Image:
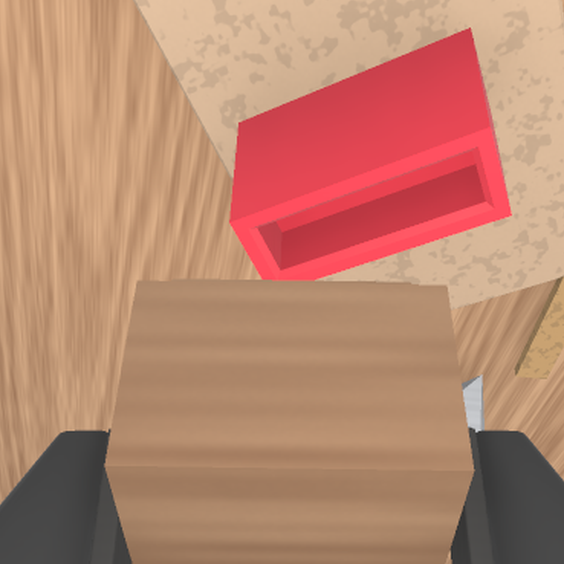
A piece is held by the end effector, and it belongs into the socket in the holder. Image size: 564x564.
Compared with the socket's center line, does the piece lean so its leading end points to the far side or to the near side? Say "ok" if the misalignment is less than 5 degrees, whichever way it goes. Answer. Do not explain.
ok

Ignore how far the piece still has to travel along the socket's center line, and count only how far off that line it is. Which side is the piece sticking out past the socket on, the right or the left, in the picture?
left

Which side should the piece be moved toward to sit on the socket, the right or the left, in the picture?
right

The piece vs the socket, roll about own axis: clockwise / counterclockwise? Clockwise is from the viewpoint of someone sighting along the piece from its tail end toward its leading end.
clockwise

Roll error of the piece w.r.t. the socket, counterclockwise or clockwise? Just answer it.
clockwise

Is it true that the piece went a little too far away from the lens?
No

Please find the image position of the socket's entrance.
(369, 219)

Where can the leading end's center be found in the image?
(291, 298)

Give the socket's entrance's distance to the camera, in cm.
13.4 cm

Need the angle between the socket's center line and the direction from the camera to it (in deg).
37

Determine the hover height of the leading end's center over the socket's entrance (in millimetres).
27

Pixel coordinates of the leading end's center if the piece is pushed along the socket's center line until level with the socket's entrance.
(295, 169)

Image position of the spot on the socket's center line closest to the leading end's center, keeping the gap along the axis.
(376, 347)
